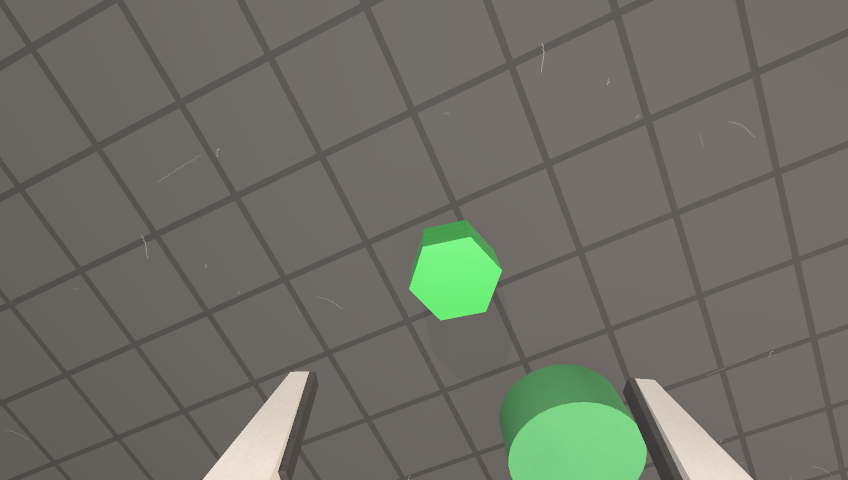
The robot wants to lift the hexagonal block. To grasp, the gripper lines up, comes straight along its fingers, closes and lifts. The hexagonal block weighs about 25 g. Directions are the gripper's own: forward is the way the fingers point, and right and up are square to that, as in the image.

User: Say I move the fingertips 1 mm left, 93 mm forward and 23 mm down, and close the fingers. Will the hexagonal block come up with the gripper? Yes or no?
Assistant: Yes
